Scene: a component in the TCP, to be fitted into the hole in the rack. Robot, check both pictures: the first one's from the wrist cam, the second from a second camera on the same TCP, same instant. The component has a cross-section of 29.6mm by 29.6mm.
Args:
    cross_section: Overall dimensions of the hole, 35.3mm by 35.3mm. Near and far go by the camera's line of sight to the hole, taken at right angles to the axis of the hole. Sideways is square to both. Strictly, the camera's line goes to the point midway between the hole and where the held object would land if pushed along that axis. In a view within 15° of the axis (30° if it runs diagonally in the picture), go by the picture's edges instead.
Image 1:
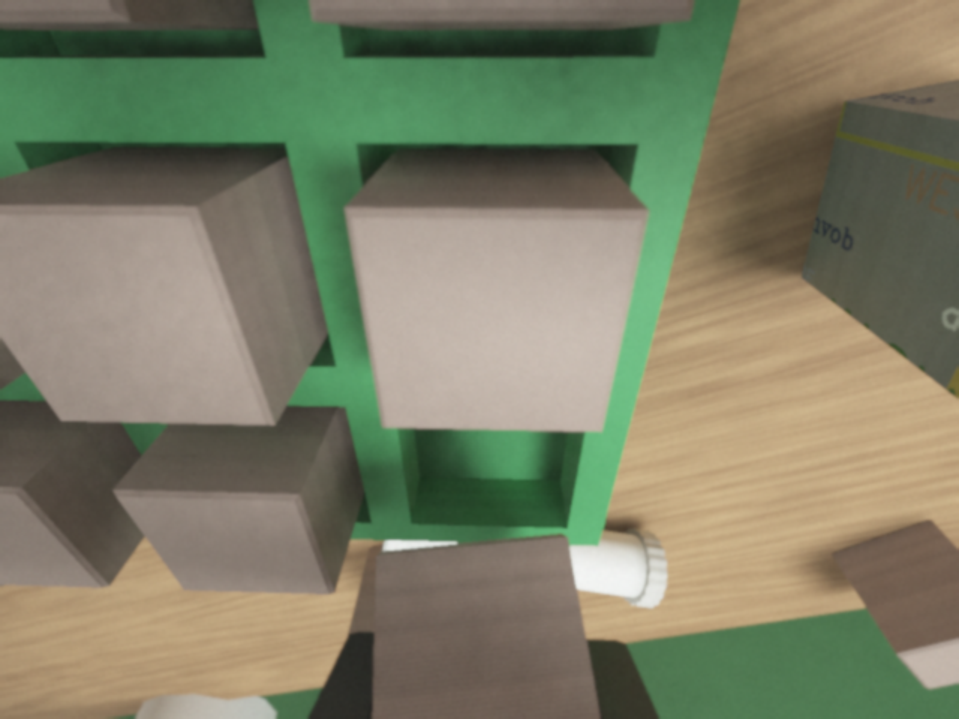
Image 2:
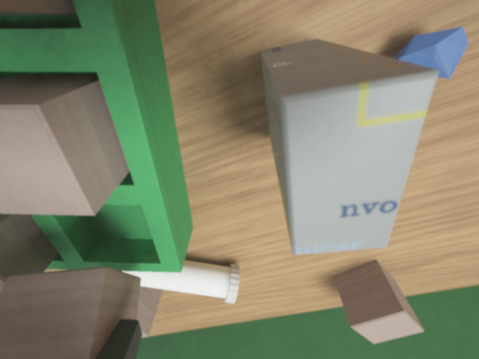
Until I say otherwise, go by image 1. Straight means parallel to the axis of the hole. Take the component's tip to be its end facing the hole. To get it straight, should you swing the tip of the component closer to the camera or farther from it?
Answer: farther
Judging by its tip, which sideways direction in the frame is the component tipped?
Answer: Left
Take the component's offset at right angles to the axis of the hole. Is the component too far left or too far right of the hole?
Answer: left
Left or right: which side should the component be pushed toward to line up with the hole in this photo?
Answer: right
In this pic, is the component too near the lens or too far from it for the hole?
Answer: Too far
